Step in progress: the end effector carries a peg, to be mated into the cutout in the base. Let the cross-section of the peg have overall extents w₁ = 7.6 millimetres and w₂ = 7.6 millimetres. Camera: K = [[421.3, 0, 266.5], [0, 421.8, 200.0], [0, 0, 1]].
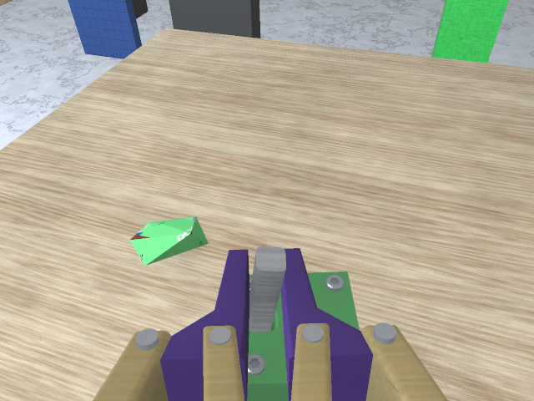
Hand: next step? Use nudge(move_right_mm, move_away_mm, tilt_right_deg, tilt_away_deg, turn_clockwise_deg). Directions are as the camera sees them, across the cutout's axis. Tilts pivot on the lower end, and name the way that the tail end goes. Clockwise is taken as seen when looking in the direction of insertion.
nudge(2.3, 6.0, -8, 4, 0)

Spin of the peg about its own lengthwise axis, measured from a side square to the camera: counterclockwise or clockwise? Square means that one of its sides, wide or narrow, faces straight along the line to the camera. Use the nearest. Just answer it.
counterclockwise

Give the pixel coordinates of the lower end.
[258, 321]

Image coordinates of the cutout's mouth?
[265, 320]

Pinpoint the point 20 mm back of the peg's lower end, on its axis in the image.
[265, 285]

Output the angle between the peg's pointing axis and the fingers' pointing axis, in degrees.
74 deg

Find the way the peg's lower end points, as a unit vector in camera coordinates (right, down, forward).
[-0.11, 0.69, 0.71]

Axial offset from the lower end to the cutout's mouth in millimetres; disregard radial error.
9.4 mm

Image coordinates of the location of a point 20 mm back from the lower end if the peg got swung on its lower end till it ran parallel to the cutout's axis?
[255, 281]

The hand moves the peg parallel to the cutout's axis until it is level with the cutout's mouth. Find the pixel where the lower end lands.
[259, 337]
